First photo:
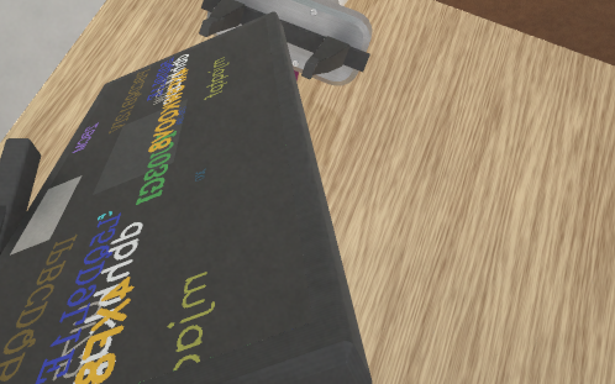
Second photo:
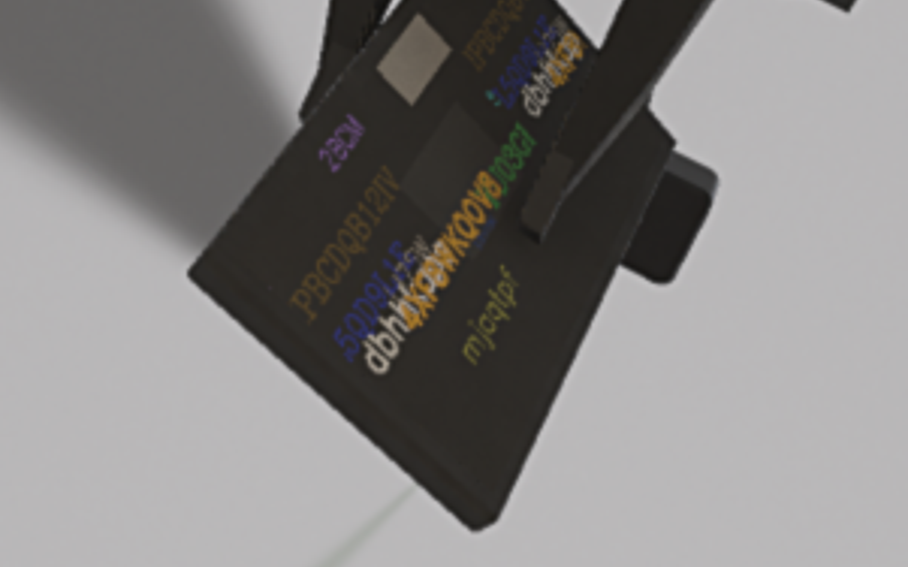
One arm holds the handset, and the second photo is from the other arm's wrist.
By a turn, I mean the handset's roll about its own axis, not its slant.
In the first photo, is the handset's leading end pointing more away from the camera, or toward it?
away
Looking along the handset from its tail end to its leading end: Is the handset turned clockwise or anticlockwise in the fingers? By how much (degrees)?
anticlockwise, 25 degrees
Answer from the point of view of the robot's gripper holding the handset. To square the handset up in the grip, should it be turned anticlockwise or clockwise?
clockwise
